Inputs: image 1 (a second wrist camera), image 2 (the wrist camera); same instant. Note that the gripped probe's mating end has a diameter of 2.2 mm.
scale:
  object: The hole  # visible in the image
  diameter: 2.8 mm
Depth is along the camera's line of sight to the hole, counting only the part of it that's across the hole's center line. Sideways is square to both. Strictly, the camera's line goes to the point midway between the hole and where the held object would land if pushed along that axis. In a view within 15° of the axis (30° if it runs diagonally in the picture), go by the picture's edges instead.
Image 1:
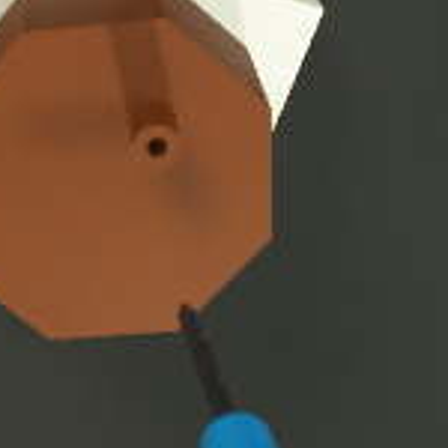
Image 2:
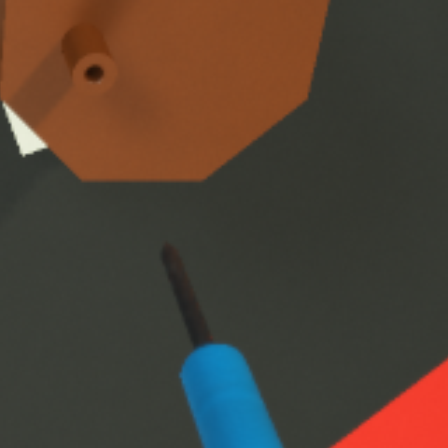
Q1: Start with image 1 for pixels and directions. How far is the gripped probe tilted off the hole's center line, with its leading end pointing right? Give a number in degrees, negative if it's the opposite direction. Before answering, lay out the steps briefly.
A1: Leading end at (182, 303)
30 mm back along its center line: (234, 438)
If it were straight, that would be at (201, 435)
The difference has a component of 31.7 px right
At about 10.48 px/mm, that's 31.7 / 10.48 = 3.0 mm
Its tail end leans asin(3.0 / 30) = 6° that way, so its leading end points left
Answer: -6

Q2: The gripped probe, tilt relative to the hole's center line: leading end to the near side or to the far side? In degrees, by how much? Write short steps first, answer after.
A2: If it were straight, the gripped probe would be seen about 26° from end-on
It's seen about 28° from end-on
Its tail end leans 28 - 26 = 2° to the far side, so its leading end points to the near side
Answer: 2° to the near side
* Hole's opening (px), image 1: (156, 148)
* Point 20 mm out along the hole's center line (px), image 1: (163, 195)
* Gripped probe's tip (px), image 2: (165, 242)
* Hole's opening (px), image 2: (94, 74)
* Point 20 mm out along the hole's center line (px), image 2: (117, 130)
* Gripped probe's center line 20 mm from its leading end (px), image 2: (194, 321)
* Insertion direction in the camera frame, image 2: [-0.05, -0.59, 0.81]
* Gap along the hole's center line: 53.4 mm
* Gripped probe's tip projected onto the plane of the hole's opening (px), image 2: (95, 69)
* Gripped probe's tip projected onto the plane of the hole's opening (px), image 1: (160, 151)
